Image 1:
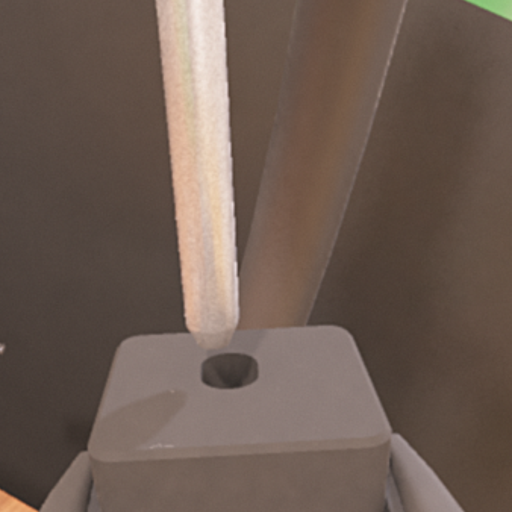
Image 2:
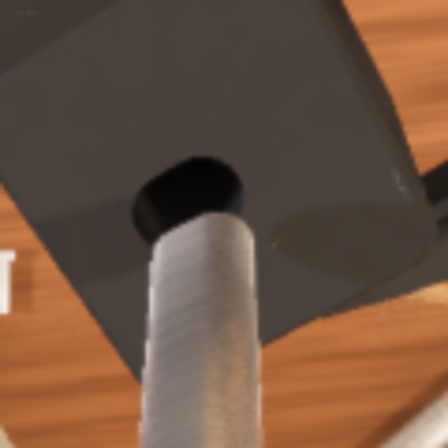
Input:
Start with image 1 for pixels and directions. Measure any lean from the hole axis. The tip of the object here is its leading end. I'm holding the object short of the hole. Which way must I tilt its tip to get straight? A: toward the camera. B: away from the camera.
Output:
B
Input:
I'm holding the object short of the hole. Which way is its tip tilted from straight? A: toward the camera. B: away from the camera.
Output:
A
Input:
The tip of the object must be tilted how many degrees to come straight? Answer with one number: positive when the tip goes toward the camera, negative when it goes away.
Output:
-2.3°
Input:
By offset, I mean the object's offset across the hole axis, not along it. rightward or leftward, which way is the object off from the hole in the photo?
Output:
leftward
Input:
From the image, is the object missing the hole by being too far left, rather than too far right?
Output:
Yes
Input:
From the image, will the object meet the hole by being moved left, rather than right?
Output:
No
